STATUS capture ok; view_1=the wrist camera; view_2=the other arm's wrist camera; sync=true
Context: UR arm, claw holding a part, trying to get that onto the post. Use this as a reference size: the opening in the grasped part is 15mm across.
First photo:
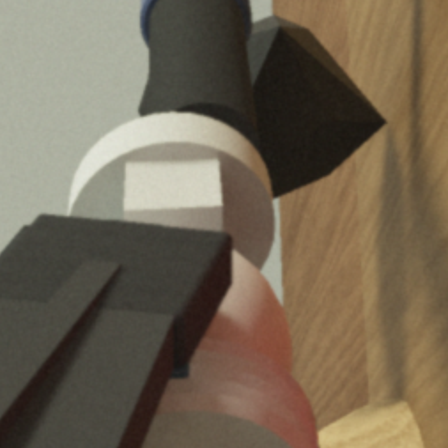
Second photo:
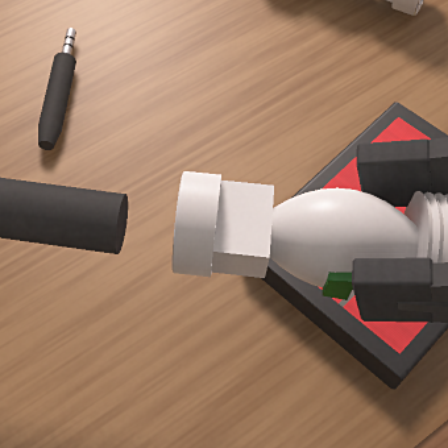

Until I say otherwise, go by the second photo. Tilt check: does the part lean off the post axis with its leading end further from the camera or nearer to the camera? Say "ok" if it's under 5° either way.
ok
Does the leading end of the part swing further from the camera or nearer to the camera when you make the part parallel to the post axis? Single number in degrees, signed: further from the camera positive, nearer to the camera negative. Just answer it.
+1
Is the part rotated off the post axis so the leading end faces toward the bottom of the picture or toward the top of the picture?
Down
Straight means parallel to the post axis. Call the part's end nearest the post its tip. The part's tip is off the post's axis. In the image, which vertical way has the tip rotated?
Down
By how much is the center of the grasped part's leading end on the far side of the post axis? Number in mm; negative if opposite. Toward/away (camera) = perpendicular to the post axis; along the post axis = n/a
-3
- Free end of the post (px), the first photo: [203, 151]
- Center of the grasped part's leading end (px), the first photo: [172, 198]
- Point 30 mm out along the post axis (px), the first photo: [210, 271]
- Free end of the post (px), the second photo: [122, 224]
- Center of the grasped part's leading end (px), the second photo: [178, 222]
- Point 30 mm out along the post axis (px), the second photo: [251, 241]
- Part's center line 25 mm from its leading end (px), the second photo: [290, 234]
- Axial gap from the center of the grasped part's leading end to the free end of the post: 13 mm
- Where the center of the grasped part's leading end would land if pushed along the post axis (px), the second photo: [121, 214]
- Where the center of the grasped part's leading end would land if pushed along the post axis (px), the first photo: [172, 150]
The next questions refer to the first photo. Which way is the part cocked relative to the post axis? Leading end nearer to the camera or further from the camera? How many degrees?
2° further
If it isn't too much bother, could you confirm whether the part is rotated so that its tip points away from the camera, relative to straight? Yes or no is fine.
Yes
